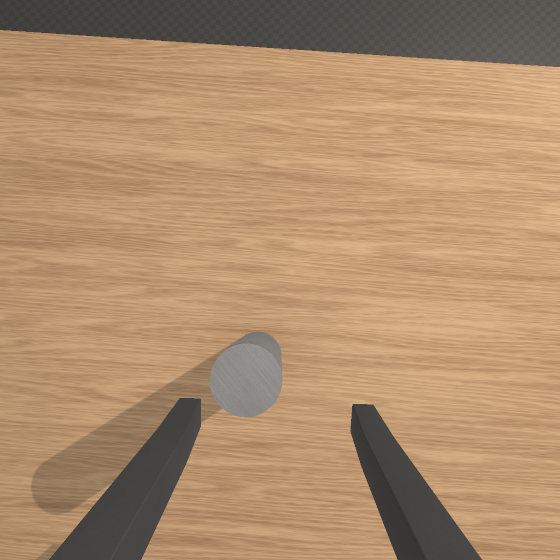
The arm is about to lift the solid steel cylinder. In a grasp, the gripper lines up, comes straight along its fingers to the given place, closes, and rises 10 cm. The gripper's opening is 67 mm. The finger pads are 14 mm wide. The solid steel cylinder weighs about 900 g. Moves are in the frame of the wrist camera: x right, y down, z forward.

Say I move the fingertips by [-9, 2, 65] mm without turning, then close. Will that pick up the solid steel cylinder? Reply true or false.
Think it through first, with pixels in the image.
Open fingertips: [209, 377] and [316, 380]
Their height above the table: 65 mm
Way in: clear.
The fingers overlap it by 36 mm from their tips.
Width at the pads: 39 mm
Once gripped, the pads press on it about 10° from head-on.
Weight: about 900 g
Center of mass: [252, 365]
The pads can hold that.
Answer: true

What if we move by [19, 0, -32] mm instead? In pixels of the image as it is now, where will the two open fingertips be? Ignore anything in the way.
[233, 446] and [421, 452]

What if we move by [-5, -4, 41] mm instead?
[208, 377] and [328, 381]

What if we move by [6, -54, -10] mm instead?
[209, 292] and [369, 298]

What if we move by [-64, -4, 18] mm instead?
[79, 391] and [214, 396]
